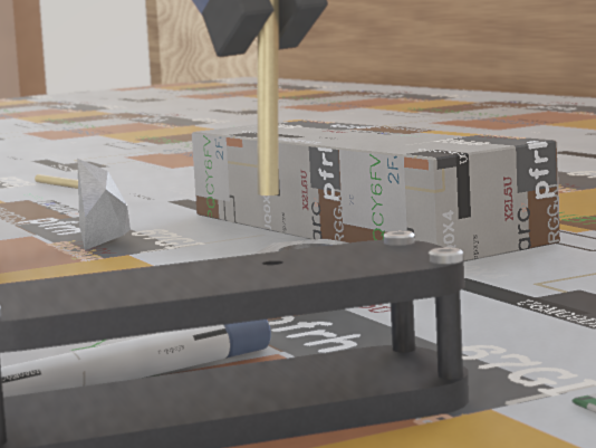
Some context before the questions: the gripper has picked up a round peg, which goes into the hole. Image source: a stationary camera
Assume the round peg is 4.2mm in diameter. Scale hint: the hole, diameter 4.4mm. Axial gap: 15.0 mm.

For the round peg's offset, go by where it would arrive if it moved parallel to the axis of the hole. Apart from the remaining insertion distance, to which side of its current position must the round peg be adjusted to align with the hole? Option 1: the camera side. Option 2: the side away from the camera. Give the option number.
2

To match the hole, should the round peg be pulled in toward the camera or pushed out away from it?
Pushed out
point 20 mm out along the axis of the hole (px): (267, 165)
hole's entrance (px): (272, 262)
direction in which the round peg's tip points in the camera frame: [0.01, 0.99, 0.12]

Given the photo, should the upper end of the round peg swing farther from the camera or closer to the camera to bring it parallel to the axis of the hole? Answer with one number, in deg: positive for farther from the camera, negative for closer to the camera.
-1

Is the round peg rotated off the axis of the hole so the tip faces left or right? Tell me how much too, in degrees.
left, 3 degrees
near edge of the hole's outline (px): (272, 265)
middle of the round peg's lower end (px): (267, 194)
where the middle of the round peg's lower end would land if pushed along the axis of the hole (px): (272, 268)
